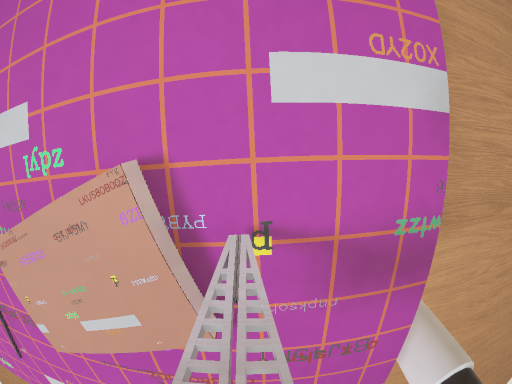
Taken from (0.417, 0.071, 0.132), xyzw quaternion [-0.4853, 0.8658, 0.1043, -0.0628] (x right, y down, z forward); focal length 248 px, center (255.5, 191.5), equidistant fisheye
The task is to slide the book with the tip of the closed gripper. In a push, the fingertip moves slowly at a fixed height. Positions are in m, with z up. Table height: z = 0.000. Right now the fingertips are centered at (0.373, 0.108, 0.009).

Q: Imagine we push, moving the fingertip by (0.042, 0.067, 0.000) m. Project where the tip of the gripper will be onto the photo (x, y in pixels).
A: (111, 231)

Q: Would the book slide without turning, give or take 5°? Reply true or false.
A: false

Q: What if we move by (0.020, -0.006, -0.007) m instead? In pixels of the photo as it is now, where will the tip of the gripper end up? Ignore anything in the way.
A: (229, 197)

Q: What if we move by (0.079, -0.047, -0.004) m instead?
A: (236, 62)
